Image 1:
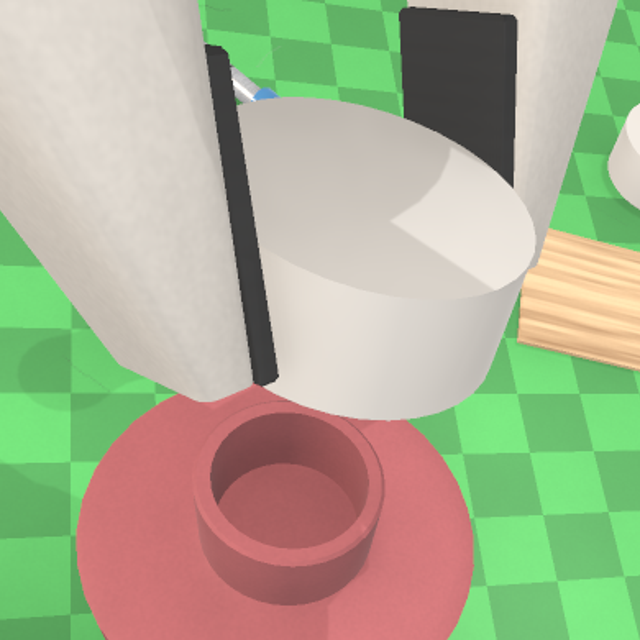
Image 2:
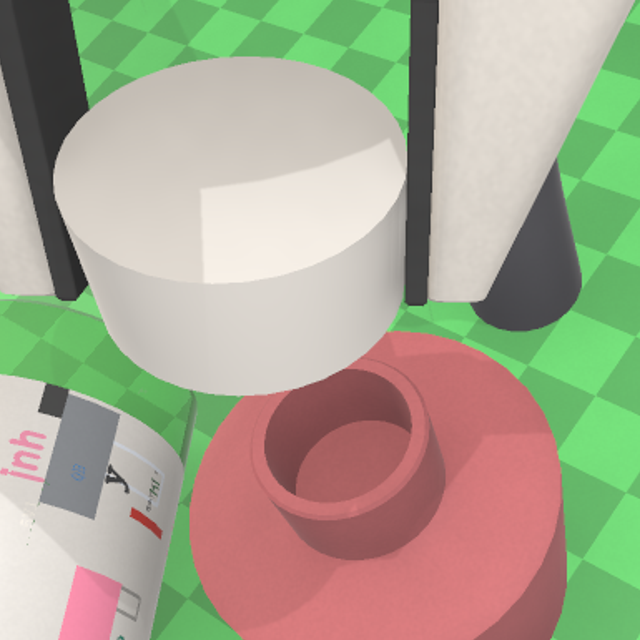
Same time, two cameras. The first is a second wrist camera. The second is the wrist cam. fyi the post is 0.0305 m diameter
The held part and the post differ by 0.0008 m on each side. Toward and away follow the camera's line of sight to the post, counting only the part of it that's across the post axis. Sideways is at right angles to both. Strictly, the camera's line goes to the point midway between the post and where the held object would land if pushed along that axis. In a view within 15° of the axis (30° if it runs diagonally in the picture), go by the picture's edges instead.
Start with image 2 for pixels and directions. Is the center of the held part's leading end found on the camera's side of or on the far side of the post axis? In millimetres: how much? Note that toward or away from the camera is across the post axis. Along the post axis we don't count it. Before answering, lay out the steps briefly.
Image 2: lower end at [253, 279], post at [336, 433]
Image 1: lower end at [348, 315], post at [291, 478]
Let g be the gap along the axis, d the offset away from image 2's camera, and s the offset to the right in image 2
s ≈ -0.2 mm
In image 2 it looks 19.9 mm out along the axis: 0.56 g + 0.83 d = 19.9
In image 1 it looks 5.0 mm across the axis (right is positive): -0.94 d + 0.34 s = 5.0
Solving: g = 43.5 mm, d = -5.4 mm
Final answer: 5.4 mm to the camera's side
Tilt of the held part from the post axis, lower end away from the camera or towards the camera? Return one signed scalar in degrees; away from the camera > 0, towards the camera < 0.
-1
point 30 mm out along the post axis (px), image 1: [300, 364]
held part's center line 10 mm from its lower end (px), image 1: [365, 238]
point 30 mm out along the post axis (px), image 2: [275, 319]
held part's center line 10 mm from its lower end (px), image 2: [240, 205]
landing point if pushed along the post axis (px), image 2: [349, 458]
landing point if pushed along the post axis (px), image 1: [322, 492]
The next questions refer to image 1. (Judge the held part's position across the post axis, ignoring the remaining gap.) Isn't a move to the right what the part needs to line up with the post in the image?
No
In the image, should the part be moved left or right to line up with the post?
Left
